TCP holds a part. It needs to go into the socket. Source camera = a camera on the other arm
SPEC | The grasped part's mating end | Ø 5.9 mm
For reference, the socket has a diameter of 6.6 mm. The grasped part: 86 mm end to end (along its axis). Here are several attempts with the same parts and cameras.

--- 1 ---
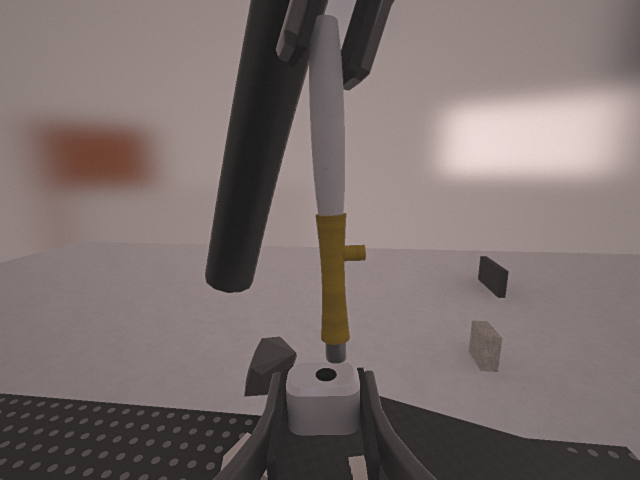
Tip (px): (336, 358)
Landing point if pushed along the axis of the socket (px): (337, 400)

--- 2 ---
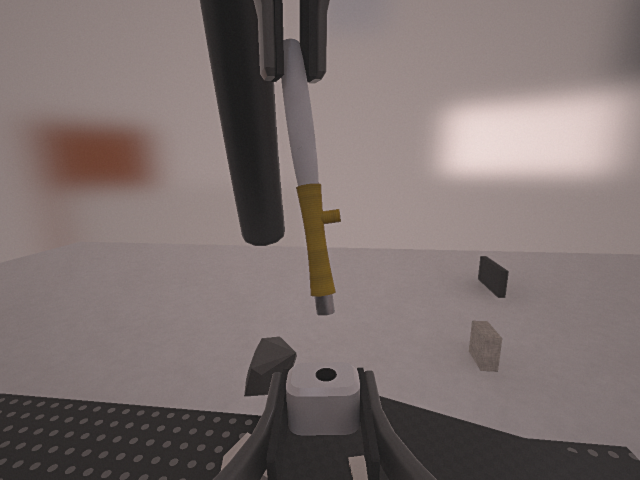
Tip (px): (325, 313)
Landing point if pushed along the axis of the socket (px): (327, 372)
